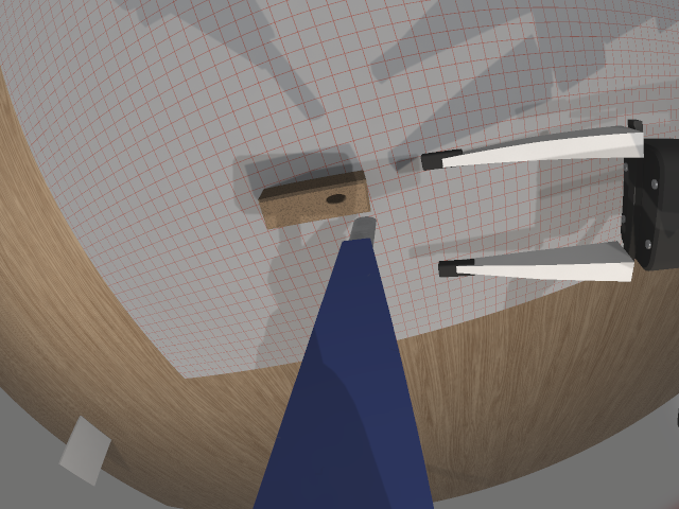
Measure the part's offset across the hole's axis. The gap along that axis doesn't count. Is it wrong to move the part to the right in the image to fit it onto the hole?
Yes
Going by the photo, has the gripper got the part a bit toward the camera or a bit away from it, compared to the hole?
A bit away from the camera, 2.3 mm.
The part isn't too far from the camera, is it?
Yes, it is.
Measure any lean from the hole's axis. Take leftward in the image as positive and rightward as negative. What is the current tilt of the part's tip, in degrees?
-10°
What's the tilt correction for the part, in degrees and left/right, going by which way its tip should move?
10° left
